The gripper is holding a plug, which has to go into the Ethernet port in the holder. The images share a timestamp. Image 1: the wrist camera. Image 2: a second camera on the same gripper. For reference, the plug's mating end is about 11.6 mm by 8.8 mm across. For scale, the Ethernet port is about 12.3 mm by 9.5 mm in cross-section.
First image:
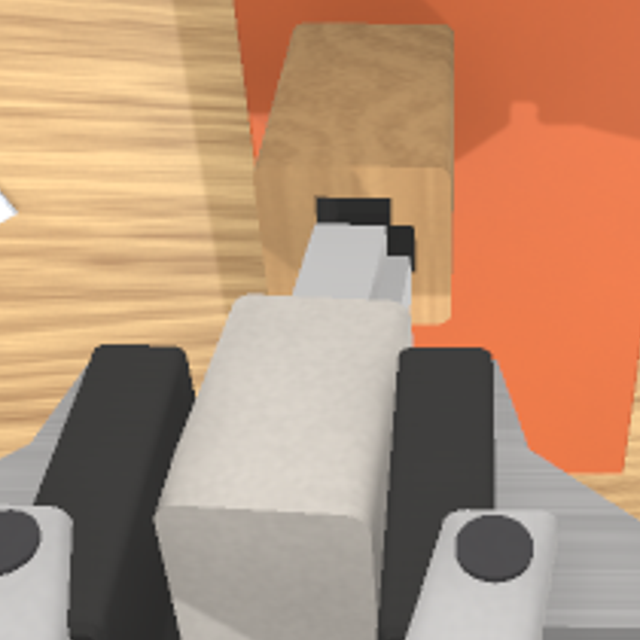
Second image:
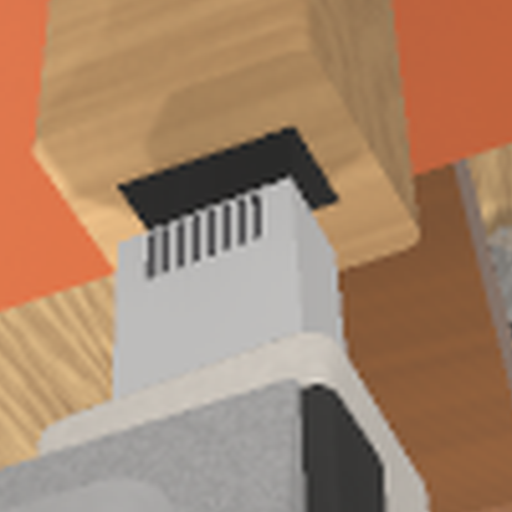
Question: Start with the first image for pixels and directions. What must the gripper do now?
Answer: Tilt the plug's rear end 4 degrees right and 2 degrees farther from the camera, pivoting on its tip. Then guide it straight in.
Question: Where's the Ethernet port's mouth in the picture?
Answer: (356, 249)
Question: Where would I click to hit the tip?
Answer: (354, 274)
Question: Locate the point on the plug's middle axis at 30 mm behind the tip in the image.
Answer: (294, 505)
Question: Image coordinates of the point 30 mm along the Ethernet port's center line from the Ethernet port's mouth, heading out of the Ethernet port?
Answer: (324, 480)
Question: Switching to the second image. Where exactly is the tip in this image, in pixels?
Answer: (226, 244)
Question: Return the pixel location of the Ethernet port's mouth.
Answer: (228, 193)
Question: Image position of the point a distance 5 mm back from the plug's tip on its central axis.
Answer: (228, 310)
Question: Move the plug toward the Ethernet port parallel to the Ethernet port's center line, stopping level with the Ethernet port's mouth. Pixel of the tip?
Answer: (226, 195)
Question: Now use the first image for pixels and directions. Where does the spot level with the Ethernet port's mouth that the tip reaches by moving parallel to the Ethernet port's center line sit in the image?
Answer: (357, 251)
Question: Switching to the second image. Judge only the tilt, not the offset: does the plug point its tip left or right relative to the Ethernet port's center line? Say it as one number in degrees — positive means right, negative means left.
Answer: -1
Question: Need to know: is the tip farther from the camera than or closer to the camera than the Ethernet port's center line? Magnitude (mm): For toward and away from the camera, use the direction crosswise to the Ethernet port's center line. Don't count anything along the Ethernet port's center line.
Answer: 0 mm
